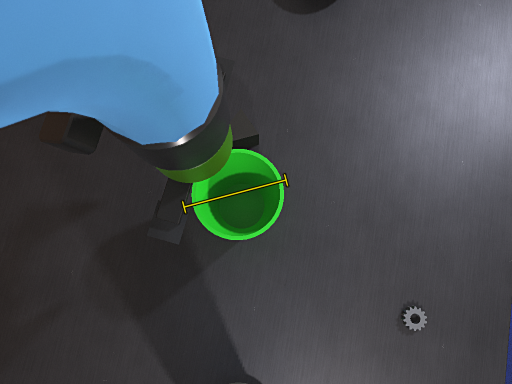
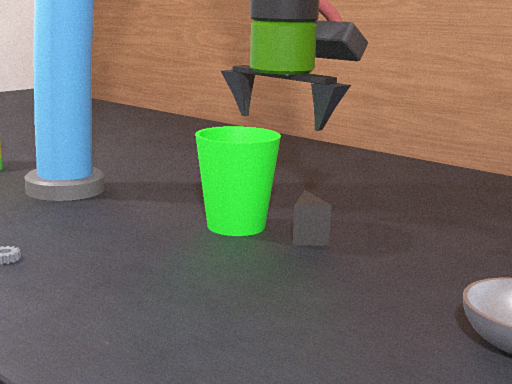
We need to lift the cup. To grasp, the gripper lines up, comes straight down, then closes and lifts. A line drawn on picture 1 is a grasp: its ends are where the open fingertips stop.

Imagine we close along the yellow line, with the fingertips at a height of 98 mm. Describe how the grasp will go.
The fingers miss it, and close on air.
